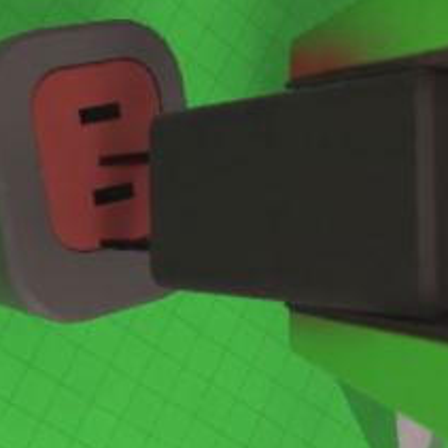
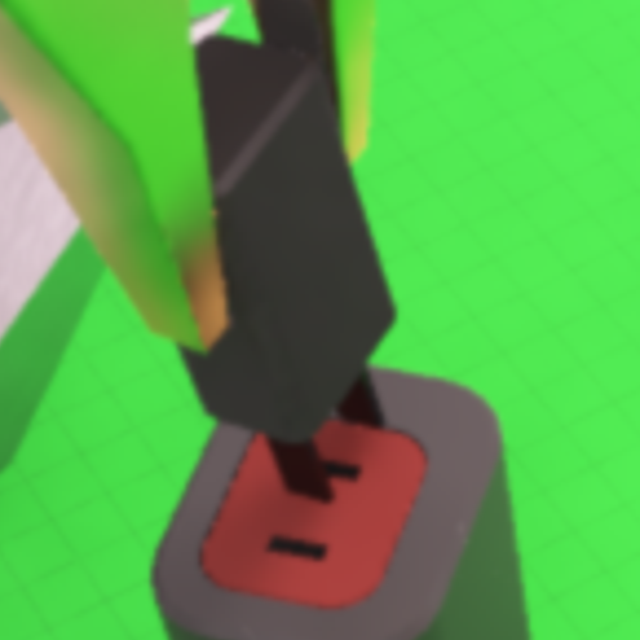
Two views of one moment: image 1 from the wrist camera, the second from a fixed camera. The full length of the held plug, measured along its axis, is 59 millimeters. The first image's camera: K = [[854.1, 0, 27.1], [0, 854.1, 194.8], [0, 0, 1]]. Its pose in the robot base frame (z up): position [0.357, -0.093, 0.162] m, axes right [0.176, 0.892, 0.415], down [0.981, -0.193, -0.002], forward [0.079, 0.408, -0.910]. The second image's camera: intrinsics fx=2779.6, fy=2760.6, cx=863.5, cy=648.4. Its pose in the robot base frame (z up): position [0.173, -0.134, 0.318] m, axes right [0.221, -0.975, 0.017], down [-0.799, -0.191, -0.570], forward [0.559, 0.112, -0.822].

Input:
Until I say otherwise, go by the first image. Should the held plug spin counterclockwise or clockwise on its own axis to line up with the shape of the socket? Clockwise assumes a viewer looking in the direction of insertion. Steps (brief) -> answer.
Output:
Across its tip, its midline runs from (114,157) to (115,248)
Matched to the socket, that would run from (107,157) to (122,247)
So it's rolled about 11° clockwise
Answer: counterclockwise

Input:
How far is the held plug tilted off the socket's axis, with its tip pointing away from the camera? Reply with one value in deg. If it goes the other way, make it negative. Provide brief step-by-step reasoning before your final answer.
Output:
If it were straight, the held plug would be seen about 30° from end-on
It's seen about 36° from end-on
Its tail end leans 36 - 30 = 6° away from the camera, so its tip points towards the camera
Answer: -6

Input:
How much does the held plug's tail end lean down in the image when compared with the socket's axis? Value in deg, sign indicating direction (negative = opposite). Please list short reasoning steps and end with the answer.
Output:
Tip at (114,202)
50 mm back along its center line: (396,194)
If it were straight, that would be at (363,205)
The difference has a component of 9.1 px up in the image
At about 9.66 px/mm, that's 9.1 / 9.66 = 0.9 mm
Its tail end leans asin(0.9 / 50) = 1° that way, so its tip points down in the image
Answer: -1

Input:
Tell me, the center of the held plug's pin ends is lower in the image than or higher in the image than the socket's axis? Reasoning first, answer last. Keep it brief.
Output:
Tip at (114,202), socket at (107,154)
Gap along the axis ≈ 0.6 mm
Pushed straight in, it lands at (113,202)
Its miss has a component of 48.9 px down in the image
Scale that way ≈ 6.42 px/mm
Offset = 48.9 / 6.42 = 7.6 mm
Answer: lower
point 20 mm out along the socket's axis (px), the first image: (181,147)
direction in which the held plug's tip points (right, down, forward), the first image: [-0.50, 0.02, 0.86]
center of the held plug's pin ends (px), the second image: (337,458)
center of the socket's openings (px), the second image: (314,508)
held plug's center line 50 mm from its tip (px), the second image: (230,169)
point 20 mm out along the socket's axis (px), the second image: (289,404)
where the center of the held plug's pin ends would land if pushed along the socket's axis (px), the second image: (338,461)
